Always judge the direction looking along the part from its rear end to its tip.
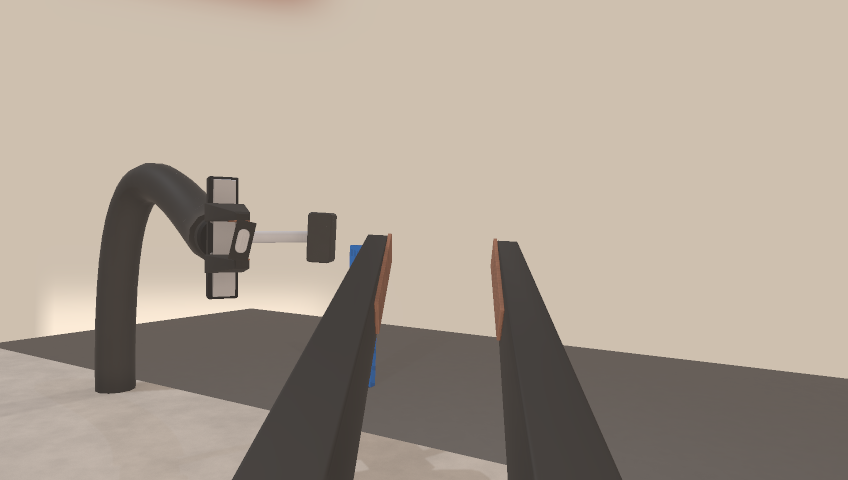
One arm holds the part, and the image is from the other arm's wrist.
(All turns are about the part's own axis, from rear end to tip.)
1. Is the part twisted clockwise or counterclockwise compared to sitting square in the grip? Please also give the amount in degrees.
12 deg counterclockwise
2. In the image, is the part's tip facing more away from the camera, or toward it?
toward
